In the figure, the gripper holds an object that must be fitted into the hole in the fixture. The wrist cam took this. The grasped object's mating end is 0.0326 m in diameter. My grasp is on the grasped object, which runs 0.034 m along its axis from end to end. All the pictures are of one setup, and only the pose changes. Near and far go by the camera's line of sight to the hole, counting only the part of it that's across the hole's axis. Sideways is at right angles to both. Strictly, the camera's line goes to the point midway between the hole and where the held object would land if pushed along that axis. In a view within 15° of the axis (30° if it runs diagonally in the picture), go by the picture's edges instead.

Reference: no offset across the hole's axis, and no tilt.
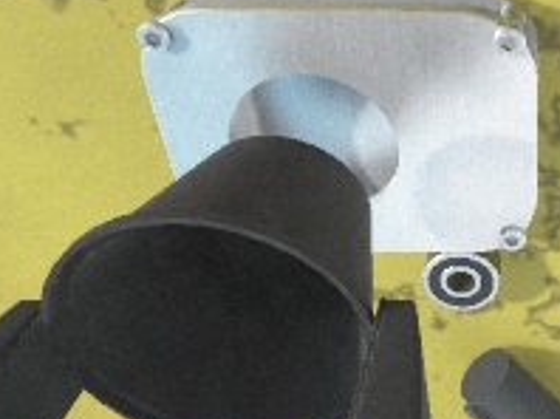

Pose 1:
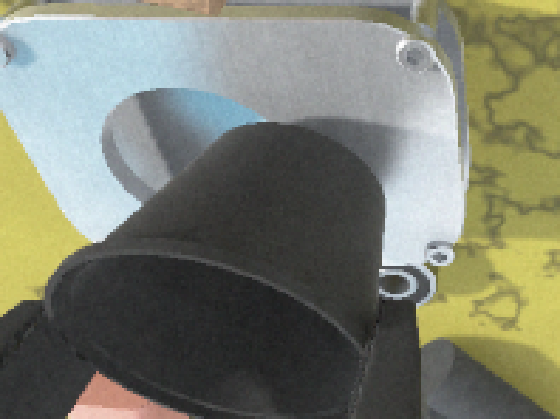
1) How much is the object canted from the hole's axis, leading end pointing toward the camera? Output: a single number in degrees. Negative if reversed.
5
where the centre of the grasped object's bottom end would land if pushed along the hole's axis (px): x=303, y=173

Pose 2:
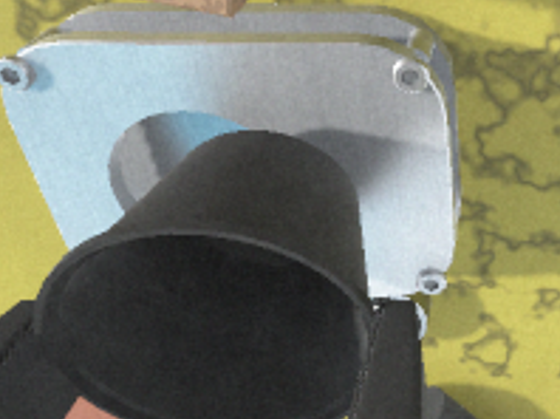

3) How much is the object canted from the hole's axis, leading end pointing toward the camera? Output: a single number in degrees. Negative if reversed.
1

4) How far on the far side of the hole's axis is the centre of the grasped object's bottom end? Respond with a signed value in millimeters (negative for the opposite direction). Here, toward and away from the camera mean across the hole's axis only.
-9
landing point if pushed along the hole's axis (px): x=277, y=185

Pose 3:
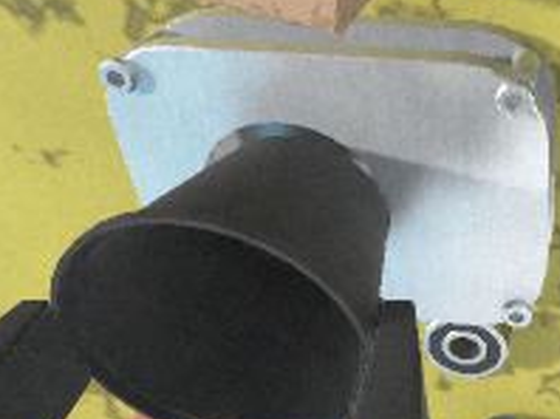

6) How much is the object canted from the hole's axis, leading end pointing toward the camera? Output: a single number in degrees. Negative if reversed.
0
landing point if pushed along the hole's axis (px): x=304, y=208

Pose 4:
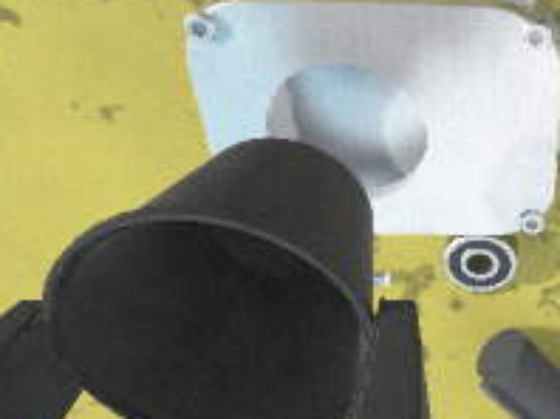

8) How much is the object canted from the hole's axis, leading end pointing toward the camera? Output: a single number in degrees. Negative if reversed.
-2
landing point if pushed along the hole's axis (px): x=326, y=130

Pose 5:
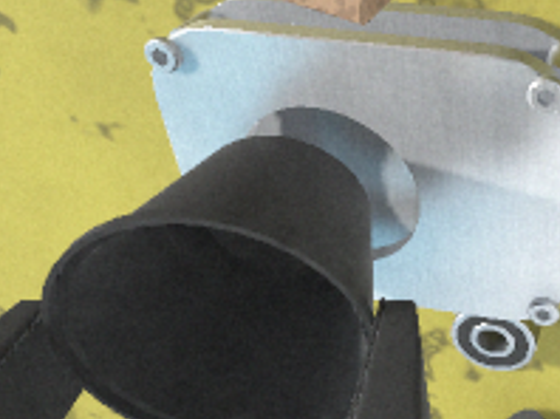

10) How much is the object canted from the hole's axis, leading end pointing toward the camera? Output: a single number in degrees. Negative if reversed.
-8

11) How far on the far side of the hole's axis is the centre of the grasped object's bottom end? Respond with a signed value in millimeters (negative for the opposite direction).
6
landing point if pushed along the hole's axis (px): x=296, y=195

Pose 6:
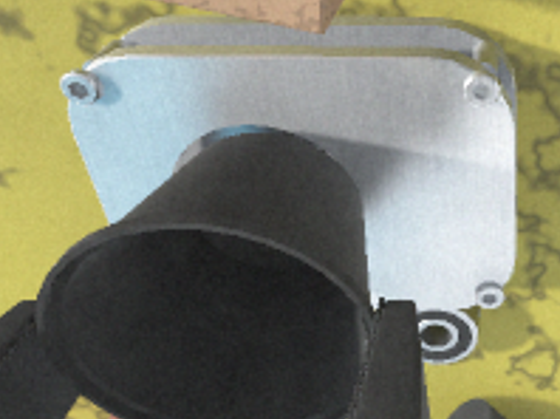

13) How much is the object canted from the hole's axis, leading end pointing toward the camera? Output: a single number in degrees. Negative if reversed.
0

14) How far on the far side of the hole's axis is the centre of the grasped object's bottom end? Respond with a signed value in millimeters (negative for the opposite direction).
-3
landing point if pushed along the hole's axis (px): x=278, y=197

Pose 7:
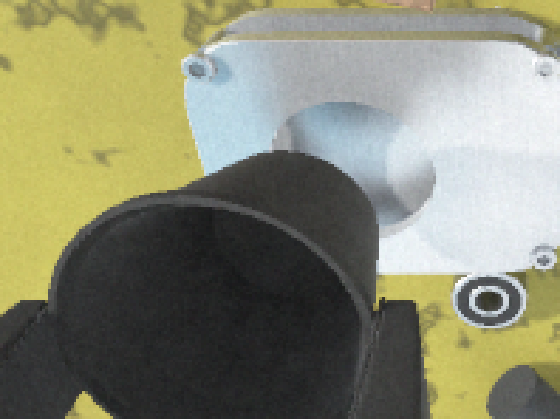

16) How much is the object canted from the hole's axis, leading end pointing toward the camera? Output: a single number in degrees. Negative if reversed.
-6
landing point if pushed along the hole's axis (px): x=320, y=170
